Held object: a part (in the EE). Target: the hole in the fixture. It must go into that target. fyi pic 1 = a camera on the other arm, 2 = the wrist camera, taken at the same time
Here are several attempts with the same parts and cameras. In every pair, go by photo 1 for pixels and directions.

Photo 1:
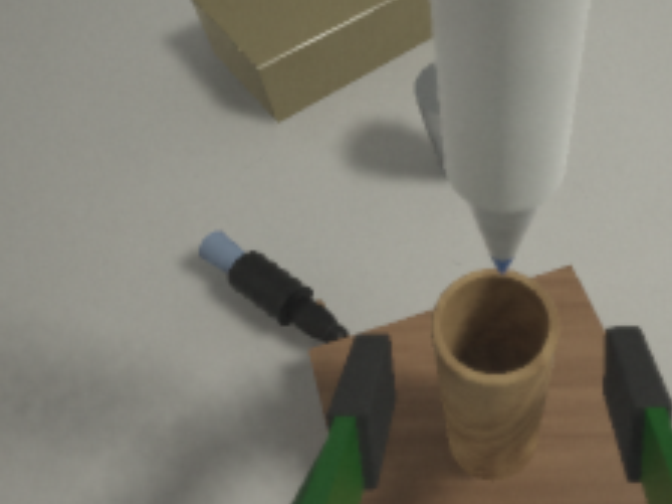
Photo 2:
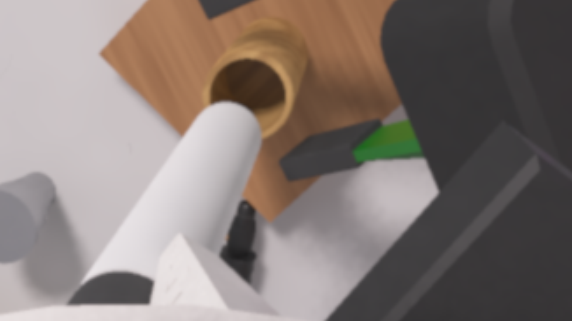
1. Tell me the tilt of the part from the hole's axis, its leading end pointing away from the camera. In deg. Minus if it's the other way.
0
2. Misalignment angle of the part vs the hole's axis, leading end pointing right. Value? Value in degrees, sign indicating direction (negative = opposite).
0
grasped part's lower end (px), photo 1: [502, 269]

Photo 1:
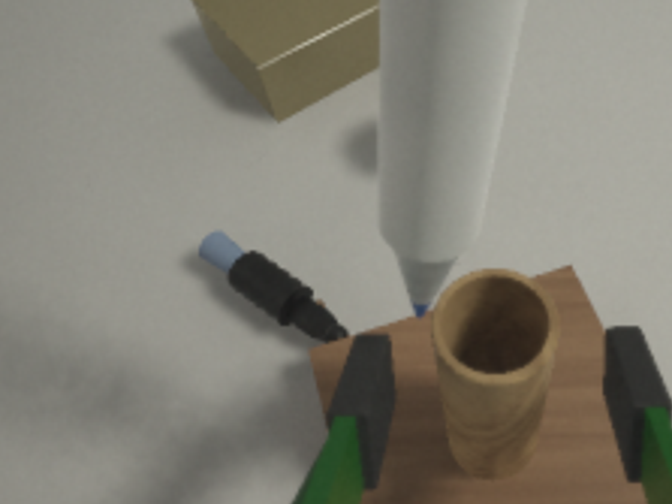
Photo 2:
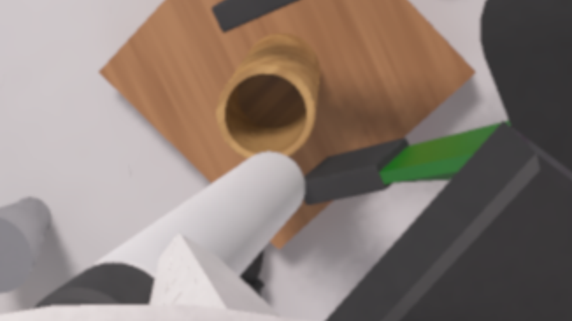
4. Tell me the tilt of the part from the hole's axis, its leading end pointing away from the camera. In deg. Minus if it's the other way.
-4
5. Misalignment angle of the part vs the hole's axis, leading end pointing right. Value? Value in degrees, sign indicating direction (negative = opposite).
-8
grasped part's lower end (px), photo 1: [419, 314]
